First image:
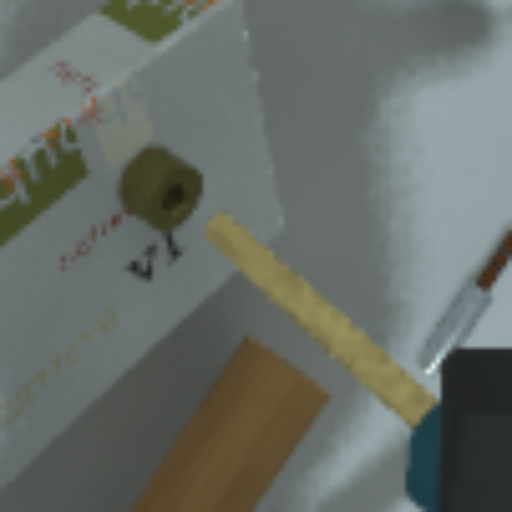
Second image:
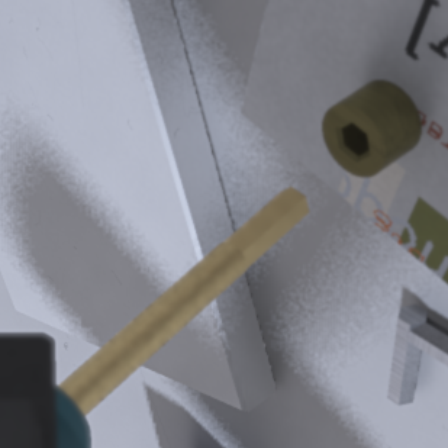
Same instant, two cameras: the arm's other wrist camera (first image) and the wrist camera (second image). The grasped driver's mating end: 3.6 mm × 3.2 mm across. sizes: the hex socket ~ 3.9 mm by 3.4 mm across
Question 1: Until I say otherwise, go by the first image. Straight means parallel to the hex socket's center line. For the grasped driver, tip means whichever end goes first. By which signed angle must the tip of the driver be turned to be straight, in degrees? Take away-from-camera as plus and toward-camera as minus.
-3°
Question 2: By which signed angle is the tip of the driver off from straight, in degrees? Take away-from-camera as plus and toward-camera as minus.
+3°
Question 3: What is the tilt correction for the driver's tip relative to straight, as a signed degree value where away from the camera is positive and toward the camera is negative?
-3°
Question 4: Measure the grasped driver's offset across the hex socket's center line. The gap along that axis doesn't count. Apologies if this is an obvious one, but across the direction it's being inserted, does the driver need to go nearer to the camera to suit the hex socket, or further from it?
further
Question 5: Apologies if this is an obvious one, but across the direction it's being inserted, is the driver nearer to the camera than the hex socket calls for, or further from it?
nearer
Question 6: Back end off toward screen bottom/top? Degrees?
Toward screen bottom, 6°
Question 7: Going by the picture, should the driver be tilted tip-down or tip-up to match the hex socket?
tip-down
